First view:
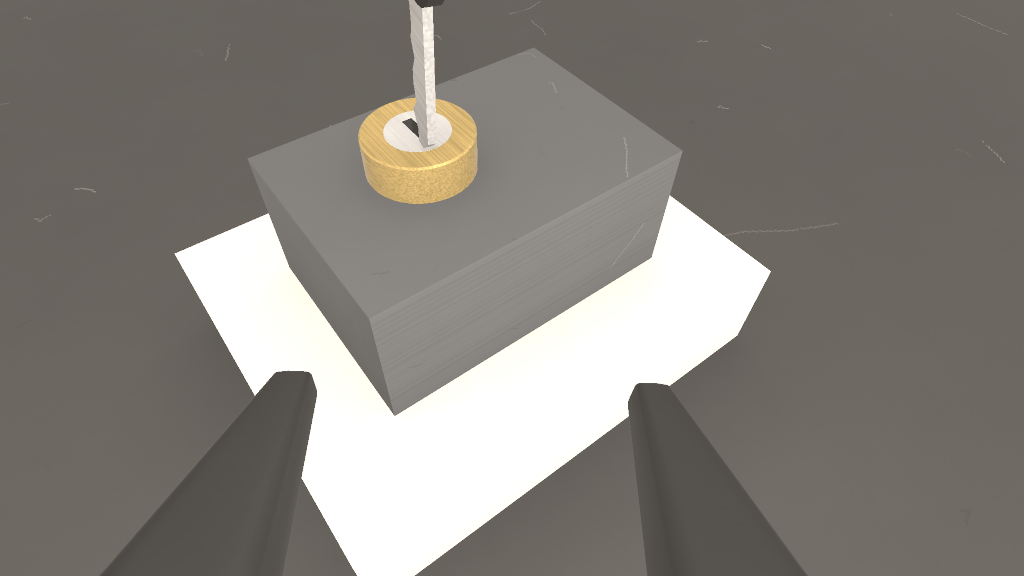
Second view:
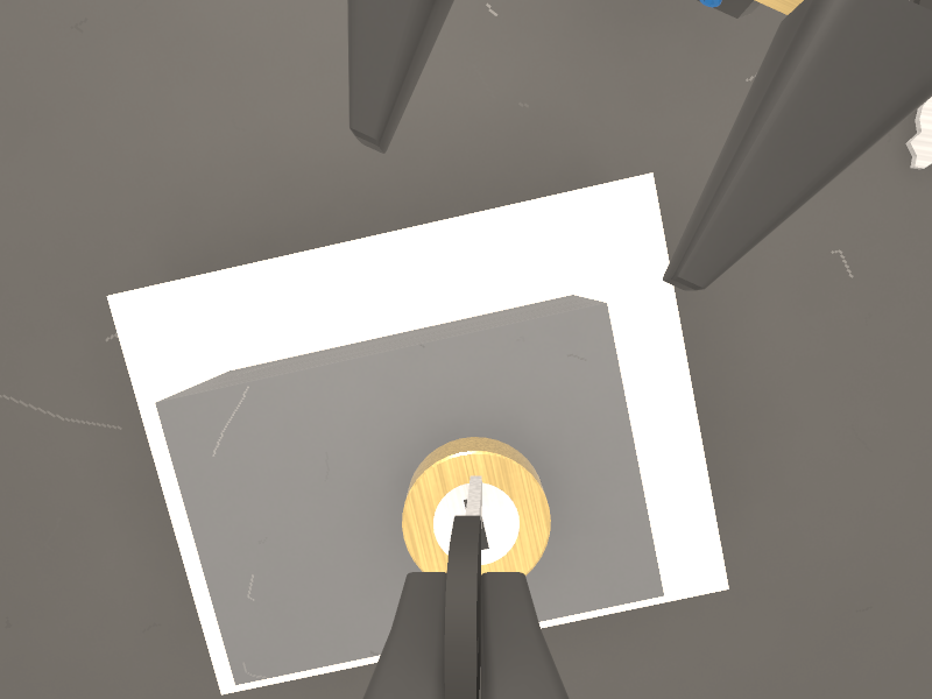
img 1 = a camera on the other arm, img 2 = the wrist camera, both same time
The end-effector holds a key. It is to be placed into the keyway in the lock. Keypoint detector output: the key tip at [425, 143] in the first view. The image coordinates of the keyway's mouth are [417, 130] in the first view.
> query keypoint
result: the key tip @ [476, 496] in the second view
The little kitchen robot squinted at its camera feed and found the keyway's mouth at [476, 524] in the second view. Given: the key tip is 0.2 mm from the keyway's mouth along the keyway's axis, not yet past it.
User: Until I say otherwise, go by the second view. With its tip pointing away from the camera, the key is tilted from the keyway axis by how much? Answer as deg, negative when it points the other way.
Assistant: 1

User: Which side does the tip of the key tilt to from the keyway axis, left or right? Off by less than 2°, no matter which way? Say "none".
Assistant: right

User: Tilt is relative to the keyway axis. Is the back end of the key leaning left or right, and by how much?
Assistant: Left, 2°

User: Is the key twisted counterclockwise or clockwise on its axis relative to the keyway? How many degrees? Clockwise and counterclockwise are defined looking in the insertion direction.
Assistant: clockwise, 13°

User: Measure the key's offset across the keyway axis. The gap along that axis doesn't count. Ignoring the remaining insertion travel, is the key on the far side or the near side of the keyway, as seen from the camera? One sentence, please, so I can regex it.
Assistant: It is on the near side.
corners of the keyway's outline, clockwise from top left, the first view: [401, 121], [411, 118], [434, 139], [424, 143]
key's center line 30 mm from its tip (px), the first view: [419, 4]
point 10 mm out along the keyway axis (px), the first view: [413, 90]
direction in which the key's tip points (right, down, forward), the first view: [-0.07, 0.63, 0.77]
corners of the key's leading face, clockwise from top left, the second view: [471, 488], [482, 488], [482, 503], [471, 503]
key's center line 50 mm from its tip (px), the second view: [461, 665]
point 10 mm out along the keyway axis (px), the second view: [477, 548]
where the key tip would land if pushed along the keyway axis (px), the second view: [476, 495]
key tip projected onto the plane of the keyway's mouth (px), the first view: [425, 144]
